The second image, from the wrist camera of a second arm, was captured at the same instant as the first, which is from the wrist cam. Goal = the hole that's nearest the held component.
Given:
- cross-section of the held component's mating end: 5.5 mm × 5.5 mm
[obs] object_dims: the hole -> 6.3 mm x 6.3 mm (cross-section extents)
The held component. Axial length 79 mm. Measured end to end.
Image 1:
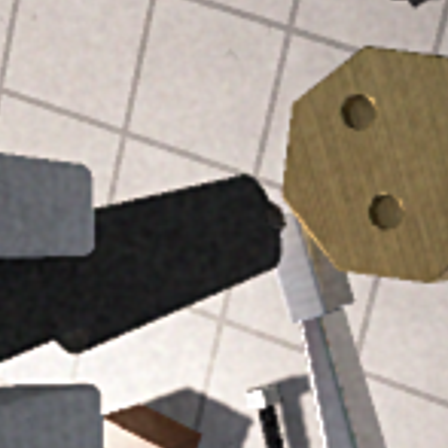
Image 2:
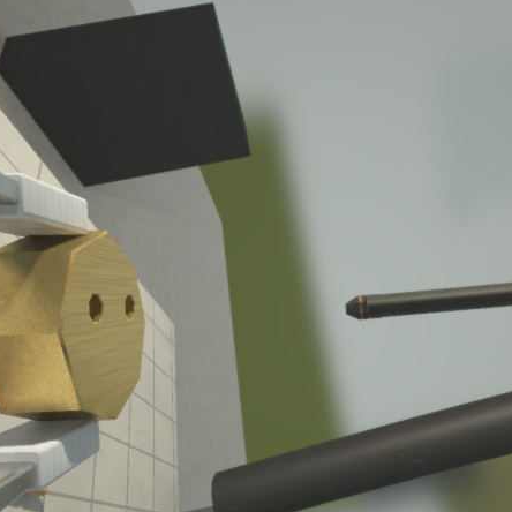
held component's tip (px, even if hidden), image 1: (274, 217)
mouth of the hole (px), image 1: (385, 211)
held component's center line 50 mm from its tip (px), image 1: (39, 294)
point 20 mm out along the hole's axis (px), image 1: (348, 209)
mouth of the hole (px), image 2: (96, 308)
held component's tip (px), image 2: (345, 309)
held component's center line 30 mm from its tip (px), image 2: (478, 297)
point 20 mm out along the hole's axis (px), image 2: (188, 306)
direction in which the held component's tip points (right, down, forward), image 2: [-0.99, 0.09, 0.06]
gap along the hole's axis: 56 mm
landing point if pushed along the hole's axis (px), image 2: (91, 316)
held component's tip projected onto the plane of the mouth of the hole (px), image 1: (397, 222)
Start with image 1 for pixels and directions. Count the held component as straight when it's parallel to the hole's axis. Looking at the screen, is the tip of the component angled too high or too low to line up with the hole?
Too high
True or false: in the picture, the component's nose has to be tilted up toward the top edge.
False
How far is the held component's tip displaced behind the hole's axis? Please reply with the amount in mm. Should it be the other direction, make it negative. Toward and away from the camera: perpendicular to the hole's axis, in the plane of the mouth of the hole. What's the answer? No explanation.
-2
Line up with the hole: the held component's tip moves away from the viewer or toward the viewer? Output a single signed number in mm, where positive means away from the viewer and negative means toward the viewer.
2
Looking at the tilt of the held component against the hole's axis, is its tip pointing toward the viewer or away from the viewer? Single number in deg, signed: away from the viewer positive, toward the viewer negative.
-0.9
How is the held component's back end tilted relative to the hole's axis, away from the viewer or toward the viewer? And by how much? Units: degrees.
away, 0.9°
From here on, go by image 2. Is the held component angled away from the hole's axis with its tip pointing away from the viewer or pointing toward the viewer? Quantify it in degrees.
away, 8.6°
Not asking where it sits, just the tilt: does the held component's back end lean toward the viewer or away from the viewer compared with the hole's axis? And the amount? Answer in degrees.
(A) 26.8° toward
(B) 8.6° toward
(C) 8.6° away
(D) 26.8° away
B
